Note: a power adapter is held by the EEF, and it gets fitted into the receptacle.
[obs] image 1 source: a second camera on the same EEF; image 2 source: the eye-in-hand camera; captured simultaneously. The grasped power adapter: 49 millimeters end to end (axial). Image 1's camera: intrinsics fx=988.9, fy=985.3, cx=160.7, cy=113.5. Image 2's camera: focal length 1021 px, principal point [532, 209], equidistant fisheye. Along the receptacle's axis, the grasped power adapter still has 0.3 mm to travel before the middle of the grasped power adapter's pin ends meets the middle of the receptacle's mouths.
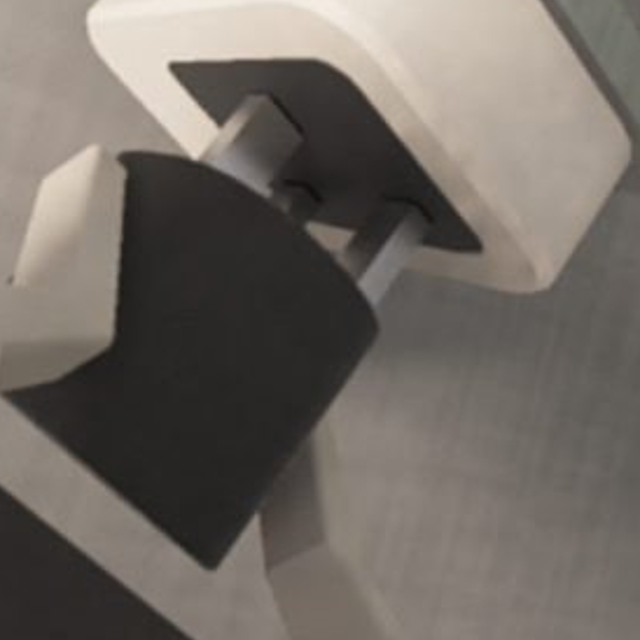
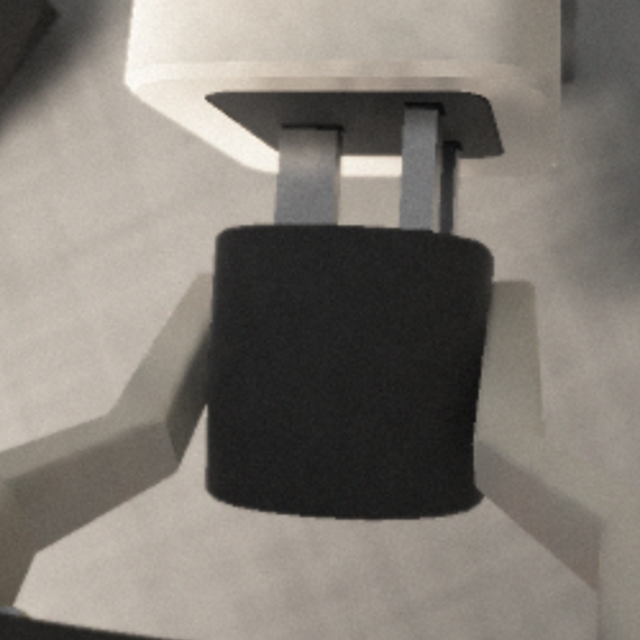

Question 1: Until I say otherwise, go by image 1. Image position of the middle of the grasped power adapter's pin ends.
[311, 153]

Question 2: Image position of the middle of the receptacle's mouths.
[312, 152]

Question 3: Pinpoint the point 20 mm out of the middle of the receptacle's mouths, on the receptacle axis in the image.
[222, 268]

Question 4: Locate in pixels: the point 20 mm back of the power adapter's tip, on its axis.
[220, 268]

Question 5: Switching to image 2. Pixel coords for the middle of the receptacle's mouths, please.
[367, 128]

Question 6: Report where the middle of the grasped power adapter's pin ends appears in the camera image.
[366, 130]

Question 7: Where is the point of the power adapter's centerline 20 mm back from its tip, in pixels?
[357, 277]

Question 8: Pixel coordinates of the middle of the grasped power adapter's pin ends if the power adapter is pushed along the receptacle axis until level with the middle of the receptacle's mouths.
[366, 128]

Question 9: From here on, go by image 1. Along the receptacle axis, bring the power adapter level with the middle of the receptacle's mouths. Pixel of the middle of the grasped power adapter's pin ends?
[312, 151]

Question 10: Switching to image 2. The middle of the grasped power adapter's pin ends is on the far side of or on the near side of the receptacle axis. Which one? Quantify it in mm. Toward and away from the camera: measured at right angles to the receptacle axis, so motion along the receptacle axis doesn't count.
0 mm

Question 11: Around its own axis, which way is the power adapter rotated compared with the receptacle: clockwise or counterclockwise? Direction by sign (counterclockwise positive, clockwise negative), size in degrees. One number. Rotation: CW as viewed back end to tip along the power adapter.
0

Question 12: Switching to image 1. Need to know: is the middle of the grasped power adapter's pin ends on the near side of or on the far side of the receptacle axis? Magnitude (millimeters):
0 mm
